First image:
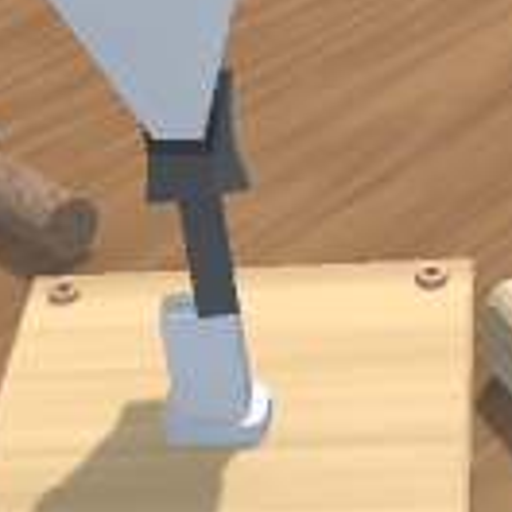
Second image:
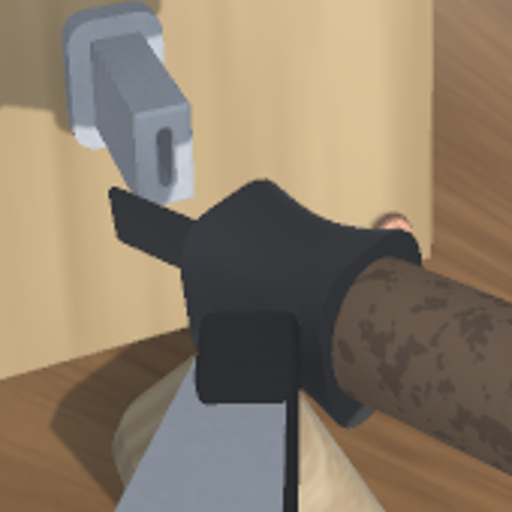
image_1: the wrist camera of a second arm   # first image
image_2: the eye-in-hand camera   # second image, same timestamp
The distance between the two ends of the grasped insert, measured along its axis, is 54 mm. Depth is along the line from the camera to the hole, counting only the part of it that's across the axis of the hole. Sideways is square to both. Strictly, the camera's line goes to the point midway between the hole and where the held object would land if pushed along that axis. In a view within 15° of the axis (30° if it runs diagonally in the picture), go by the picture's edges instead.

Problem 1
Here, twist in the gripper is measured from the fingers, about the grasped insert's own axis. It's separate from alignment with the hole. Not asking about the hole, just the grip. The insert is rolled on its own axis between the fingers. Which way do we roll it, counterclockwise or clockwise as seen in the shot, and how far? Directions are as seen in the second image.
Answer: Clockwise, 10°
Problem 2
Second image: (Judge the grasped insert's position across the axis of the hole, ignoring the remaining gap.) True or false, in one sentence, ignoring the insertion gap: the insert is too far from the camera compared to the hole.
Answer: True, it is too far from the camera.
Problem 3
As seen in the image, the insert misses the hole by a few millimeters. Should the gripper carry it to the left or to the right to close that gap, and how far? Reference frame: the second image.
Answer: To the right, 5.5 mm
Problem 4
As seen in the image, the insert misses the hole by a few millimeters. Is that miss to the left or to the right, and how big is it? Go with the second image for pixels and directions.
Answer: To the left, 5.5 mm
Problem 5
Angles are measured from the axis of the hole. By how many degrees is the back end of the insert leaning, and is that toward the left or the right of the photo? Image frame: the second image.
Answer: 25°, toward the right.
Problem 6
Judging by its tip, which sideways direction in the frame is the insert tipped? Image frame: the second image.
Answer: Left
